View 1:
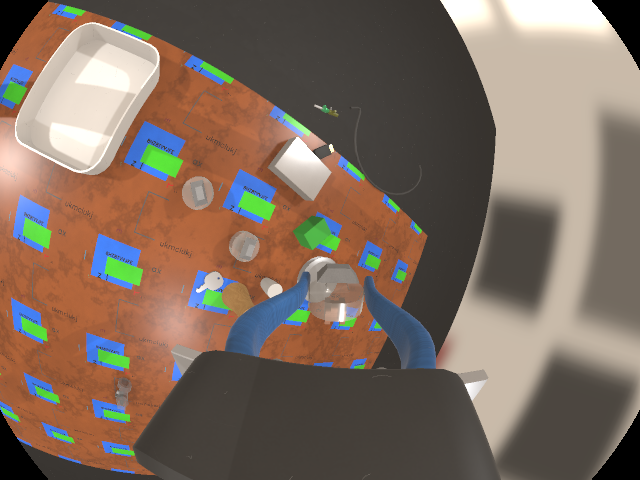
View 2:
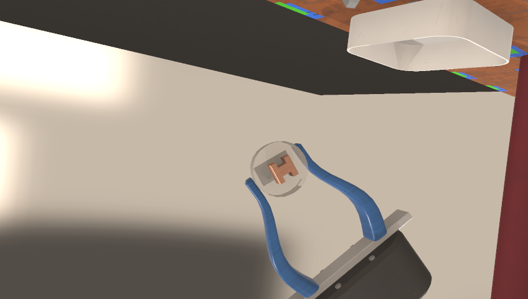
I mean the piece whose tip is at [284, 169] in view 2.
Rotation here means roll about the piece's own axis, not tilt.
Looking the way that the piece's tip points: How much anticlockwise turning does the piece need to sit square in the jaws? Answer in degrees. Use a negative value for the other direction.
-7

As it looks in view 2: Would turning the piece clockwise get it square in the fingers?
No

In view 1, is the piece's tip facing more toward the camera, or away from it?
Away
